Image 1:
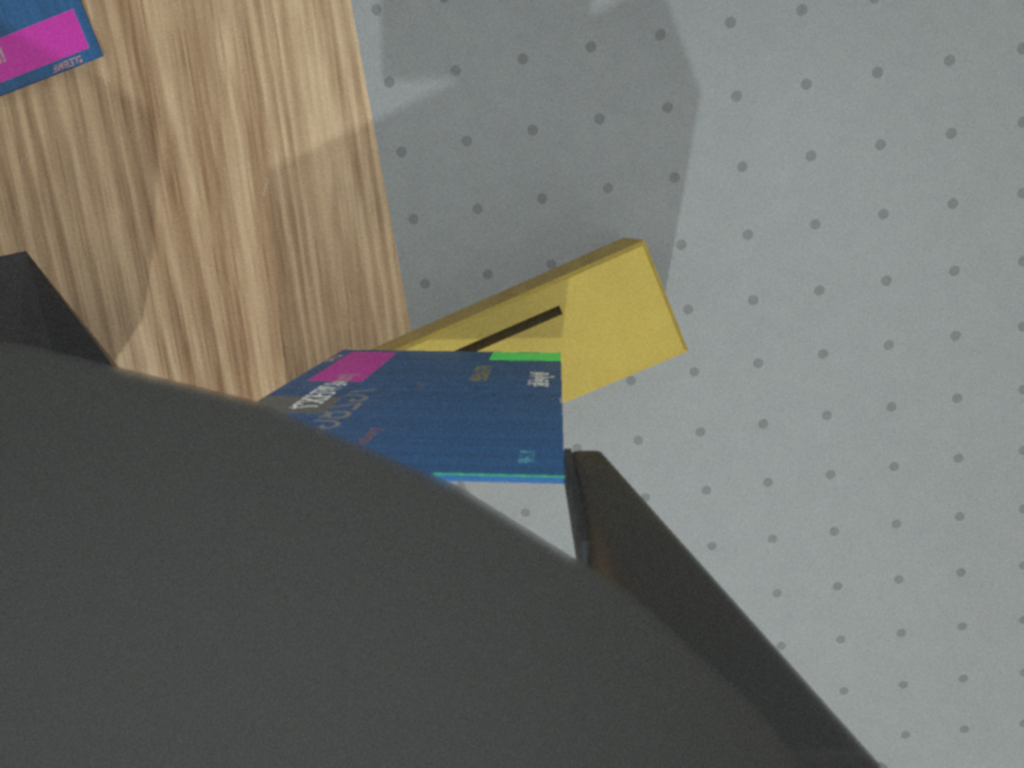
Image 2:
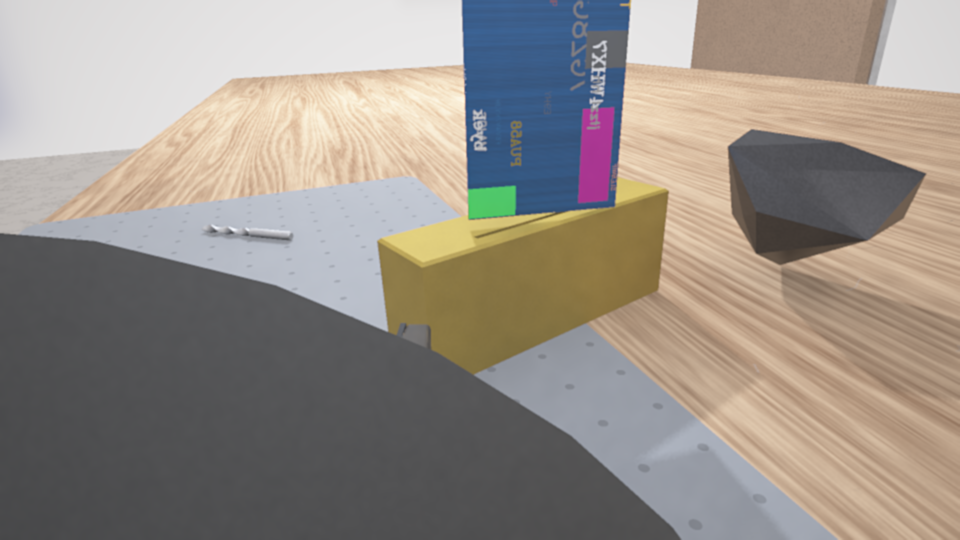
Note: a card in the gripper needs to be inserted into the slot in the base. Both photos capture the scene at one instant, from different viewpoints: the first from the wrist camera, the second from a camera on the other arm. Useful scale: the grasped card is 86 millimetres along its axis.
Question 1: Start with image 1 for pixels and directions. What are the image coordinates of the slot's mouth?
[458, 354]

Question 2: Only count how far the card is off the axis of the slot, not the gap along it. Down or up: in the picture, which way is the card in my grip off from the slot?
up

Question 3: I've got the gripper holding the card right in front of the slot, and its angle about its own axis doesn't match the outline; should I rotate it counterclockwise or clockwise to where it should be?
Rotate it 24° counterclockwise.

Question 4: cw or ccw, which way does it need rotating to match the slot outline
ccw

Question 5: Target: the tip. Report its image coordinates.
[451, 352]

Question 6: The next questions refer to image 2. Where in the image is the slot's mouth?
[538, 219]

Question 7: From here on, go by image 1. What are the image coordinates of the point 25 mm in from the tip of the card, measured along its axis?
[433, 374]

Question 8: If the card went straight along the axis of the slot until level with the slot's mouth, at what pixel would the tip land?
[452, 351]

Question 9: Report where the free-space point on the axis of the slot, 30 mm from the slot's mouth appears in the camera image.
[441, 379]

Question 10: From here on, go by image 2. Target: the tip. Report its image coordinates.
[543, 213]

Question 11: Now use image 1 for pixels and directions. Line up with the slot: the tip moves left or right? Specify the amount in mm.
2 mm right

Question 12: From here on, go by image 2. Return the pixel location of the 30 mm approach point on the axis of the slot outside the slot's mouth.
[539, 133]

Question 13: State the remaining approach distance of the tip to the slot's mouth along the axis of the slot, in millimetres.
2 mm

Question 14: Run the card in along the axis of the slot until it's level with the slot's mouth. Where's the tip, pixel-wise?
[543, 219]

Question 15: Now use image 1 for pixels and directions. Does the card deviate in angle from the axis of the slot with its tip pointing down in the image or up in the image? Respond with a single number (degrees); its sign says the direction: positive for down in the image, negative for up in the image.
-1

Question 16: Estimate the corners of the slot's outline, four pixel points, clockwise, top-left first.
[358, 392], [559, 305], [562, 314], [362, 400]

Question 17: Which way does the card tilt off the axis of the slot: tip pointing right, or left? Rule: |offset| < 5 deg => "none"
none

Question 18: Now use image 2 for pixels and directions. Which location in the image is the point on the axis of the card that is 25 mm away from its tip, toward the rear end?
[545, 141]
